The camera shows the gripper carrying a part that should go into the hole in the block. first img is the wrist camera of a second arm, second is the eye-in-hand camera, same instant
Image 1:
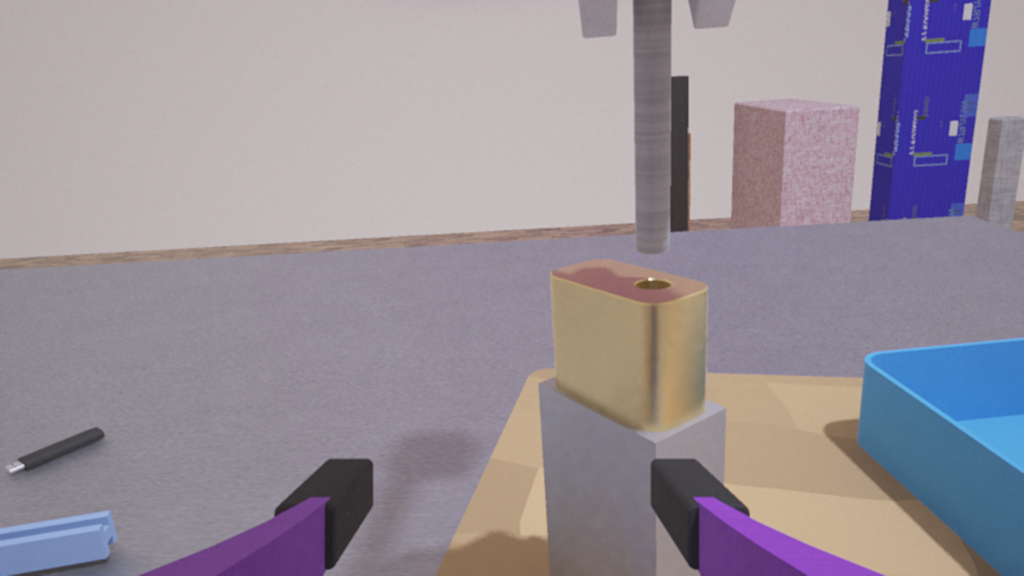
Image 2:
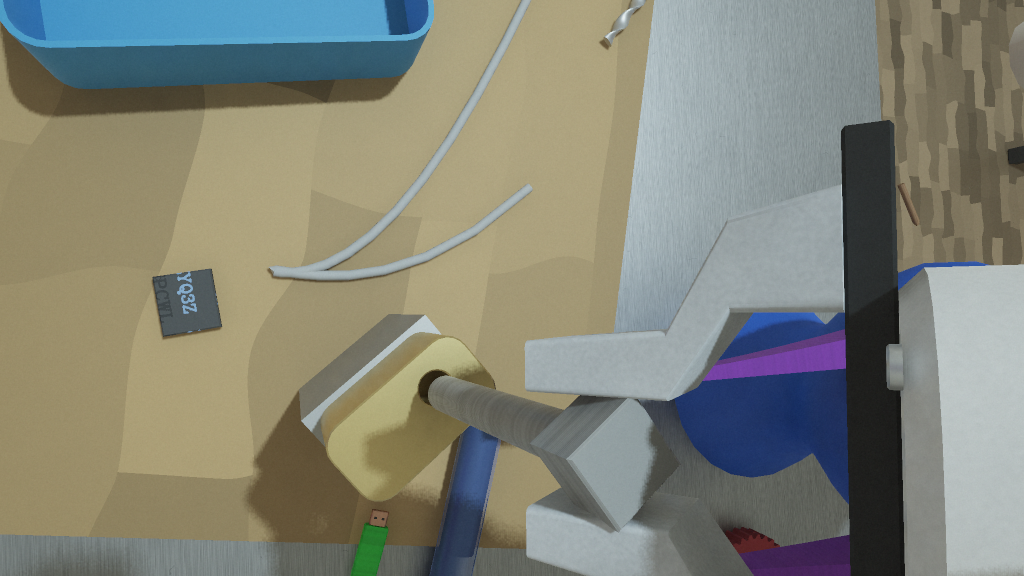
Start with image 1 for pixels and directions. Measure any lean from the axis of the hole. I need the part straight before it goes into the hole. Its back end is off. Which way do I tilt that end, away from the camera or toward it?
Away from the camera.

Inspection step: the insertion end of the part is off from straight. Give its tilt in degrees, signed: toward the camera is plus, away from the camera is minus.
-6°
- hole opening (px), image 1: (653, 283)
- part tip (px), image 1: (652, 248)
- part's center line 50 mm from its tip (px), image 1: (652, 69)
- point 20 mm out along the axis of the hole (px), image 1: (652, 217)
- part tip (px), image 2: (445, 393)
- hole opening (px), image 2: (436, 388)
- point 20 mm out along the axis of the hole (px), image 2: (453, 397)
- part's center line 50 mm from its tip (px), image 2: (525, 423)
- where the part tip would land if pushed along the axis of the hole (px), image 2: (436, 389)
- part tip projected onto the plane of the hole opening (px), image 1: (652, 283)

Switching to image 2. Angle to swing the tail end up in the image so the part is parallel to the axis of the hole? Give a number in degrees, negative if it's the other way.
0
